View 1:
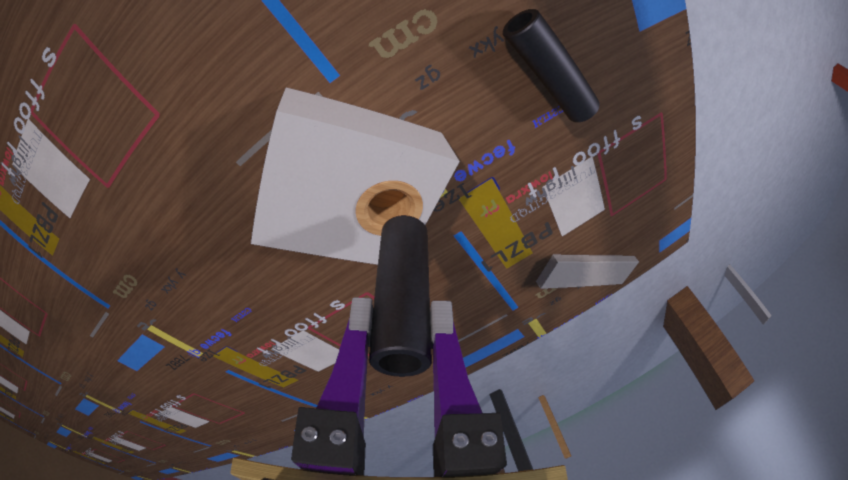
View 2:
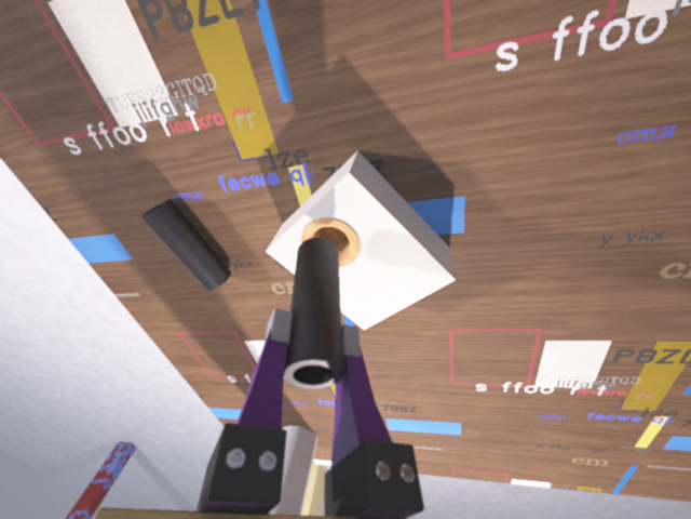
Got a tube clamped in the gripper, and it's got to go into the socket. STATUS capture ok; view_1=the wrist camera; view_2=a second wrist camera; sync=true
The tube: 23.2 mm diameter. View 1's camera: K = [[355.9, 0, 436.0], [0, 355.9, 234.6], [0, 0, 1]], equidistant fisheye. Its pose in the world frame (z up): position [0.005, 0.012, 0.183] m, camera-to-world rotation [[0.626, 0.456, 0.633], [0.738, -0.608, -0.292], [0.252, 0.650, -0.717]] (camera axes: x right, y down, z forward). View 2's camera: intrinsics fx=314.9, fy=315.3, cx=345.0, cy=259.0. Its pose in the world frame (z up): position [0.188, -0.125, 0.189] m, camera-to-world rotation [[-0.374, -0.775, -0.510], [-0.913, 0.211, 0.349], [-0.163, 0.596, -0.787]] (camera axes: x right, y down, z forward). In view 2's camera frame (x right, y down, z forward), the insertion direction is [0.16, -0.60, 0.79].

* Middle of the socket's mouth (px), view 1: [389, 210]
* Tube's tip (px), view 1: [404, 233]
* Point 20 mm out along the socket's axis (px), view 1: [396, 235]
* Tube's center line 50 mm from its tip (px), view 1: [401, 315]
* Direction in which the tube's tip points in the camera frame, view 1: [-0.04, -0.66, 0.75]
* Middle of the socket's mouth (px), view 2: [330, 244]
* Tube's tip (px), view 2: [318, 253]
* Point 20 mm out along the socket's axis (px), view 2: [322, 264]
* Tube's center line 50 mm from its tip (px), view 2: [315, 327]
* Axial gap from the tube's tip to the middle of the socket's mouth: 16.0 mm
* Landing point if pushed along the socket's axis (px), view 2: [324, 238]
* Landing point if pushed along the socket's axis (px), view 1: [398, 213]
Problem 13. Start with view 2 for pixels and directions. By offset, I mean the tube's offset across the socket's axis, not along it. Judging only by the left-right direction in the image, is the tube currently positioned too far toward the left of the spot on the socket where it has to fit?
Yes
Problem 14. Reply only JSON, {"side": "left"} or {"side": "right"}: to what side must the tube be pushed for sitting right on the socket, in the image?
{"side": "right"}
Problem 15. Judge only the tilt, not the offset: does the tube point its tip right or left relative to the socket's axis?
Left
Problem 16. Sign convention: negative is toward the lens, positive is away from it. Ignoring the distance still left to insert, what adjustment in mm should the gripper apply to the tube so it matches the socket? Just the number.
3.1
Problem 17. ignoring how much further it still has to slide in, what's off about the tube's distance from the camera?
it's too close
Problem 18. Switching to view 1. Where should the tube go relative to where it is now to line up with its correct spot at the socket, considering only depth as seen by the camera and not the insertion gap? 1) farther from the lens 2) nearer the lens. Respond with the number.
2
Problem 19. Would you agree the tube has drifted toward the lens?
No
